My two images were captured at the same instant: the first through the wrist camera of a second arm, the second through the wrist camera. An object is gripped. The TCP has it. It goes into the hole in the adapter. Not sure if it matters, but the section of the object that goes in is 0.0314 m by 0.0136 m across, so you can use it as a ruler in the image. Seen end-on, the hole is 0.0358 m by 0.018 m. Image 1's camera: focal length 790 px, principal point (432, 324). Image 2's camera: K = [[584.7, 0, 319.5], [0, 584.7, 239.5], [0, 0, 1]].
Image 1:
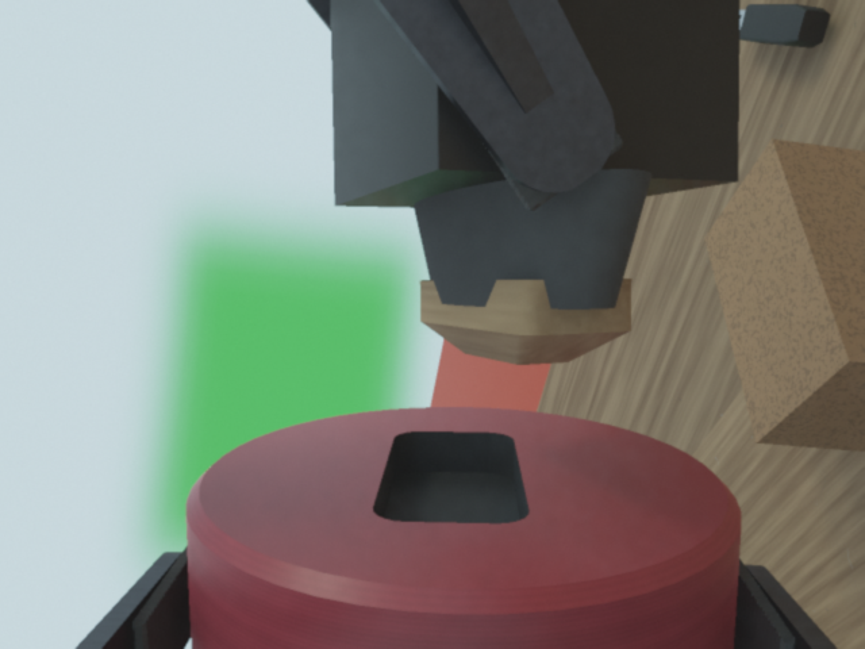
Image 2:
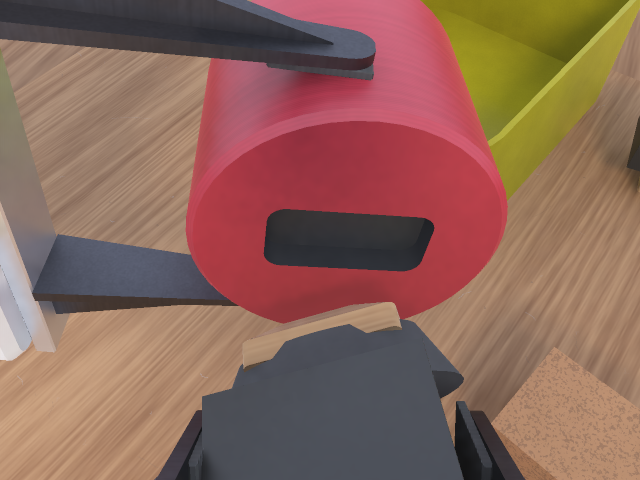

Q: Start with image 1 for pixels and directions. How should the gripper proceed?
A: Swing the object's back end 5° toward the viewer, pivoting on its tip. Twist it 24° clockwise, as seen from its back end. Shift the object 7.6 mm to the left and 5.2 mm away from the viewer. Then slide it straight in.

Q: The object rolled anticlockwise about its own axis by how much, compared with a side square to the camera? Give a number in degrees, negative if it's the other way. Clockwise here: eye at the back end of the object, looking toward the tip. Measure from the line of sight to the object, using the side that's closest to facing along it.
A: 27

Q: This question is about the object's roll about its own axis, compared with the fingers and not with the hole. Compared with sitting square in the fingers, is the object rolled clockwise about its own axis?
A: No

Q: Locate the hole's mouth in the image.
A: (452, 469)

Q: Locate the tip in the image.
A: (513, 357)

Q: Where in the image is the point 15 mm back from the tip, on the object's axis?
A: (512, 234)

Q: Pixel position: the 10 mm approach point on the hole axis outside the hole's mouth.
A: (453, 395)

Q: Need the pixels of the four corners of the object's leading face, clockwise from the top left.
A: (462, 353), (509, 350), (572, 362), (519, 365)

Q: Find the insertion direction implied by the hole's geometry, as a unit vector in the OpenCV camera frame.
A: [-0.01, 0.99, 0.15]

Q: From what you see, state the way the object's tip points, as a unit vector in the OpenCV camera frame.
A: [0.01, 1.00, 0.06]

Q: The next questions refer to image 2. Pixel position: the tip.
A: (322, 322)

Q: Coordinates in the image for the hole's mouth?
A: (347, 242)

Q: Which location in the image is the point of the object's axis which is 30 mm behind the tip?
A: (345, 466)

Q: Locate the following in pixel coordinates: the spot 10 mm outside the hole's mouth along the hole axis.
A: (351, 278)

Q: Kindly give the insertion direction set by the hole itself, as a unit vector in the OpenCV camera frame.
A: [-0.04, -0.74, 0.67]

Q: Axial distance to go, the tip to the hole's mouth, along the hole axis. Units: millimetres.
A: 16.2 mm

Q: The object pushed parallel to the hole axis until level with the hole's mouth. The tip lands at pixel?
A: (318, 262)

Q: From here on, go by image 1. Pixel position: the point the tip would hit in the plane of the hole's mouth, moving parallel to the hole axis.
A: (511, 484)
